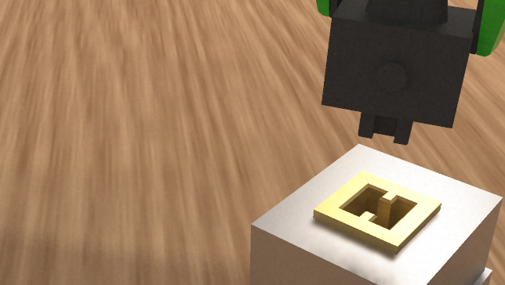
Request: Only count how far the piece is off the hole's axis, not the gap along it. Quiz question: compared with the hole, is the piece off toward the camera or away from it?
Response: Away from it

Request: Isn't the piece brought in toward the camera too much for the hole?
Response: No

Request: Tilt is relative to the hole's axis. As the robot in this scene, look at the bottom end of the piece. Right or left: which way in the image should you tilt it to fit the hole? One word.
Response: right

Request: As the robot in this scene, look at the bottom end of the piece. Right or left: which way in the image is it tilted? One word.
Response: left

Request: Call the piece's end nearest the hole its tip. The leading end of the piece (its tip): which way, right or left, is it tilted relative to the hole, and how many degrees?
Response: Left, 2°

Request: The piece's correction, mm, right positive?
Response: 1.0 mm

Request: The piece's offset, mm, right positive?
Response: -1.0 mm

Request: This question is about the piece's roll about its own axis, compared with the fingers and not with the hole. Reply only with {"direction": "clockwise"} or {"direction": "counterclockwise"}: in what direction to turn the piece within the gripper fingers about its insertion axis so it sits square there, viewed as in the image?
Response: {"direction": "clockwise"}

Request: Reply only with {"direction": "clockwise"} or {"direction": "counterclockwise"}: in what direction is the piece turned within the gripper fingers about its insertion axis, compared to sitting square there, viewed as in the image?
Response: {"direction": "counterclockwise"}

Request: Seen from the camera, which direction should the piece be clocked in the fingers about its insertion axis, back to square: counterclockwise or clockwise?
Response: clockwise

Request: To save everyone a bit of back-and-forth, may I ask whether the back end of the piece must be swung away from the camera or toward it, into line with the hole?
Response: Toward

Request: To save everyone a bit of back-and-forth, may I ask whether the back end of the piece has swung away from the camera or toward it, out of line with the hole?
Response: Away

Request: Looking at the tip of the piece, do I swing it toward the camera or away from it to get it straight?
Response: Away

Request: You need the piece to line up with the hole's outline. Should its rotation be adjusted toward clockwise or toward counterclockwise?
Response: It should be adjusted toward clockwise.

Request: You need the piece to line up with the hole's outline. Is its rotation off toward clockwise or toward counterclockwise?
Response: It's off toward counterclockwise.

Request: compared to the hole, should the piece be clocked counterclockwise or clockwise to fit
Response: clockwise
